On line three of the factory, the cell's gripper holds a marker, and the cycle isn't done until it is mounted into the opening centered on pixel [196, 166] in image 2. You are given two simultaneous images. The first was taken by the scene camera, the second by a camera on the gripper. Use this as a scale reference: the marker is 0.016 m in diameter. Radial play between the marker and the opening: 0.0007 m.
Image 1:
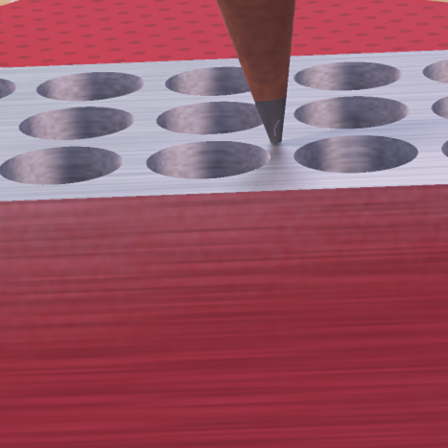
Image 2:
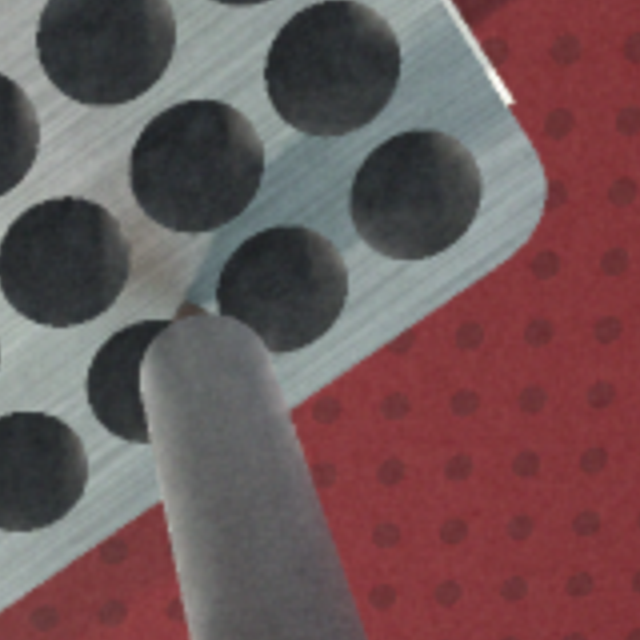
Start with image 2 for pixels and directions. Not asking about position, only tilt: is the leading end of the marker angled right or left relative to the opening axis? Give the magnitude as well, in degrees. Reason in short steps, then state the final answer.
Leading end at (186, 305)
50 mm back along its center line: (226, 451)
If it were straight, that would be at (275, 452)
The difference has a component of 49.3 px left
At about 8.81 px/mm, that's 49.3 / 8.81 = 5.6 mm
Its tail end leans asin(5.6 / 50) = 6° that way, so its leading end points right
Answer: right, 6°
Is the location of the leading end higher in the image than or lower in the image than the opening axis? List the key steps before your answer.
Leading end at (186, 305), opening at (196, 166)
Gap along the axis ≈ 0.2 mm
Pushed straight in, it lands at (186, 304)
Its miss has a component of 137.9 px down in the image
Scale that way ≈ 7.51 px/mm
Offset = 137.9 / 7.51 = 18.4 mm
Answer: lower
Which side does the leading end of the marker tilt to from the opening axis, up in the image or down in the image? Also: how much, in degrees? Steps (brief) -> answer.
Leading end at (186, 305)
50 mm back along its center line: (226, 451)
If it were straight, that would be at (275, 452)
The difference has a component of 2.5 px up in the image
At about 8.31 px/mm, that's 2.5 / 8.31 = 0.3 mm
Its tail end leans asin(0.3 / 50) = 0° that way
Answer: 0°
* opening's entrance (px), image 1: (351, 112)
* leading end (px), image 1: (276, 142)
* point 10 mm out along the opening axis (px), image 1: (349, 47)
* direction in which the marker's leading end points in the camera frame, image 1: [0.13, 0.95, 0.30]
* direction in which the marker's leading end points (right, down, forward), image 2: [0.00, -0.42, 0.91]
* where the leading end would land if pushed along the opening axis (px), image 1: (276, 143)
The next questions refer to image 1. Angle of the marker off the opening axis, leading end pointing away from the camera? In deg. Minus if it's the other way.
-4
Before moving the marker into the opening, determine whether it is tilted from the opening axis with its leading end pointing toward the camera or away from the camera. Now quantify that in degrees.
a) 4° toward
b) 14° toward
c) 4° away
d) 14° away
a
